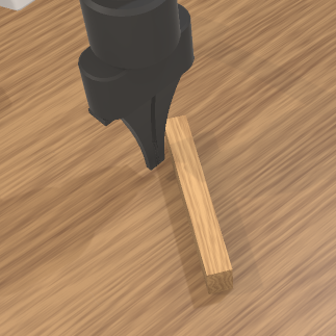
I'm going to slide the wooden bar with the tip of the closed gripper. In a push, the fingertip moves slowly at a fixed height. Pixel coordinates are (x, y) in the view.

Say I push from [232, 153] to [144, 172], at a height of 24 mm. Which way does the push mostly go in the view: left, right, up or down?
left

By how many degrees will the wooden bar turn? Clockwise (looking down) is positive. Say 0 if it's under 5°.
-36
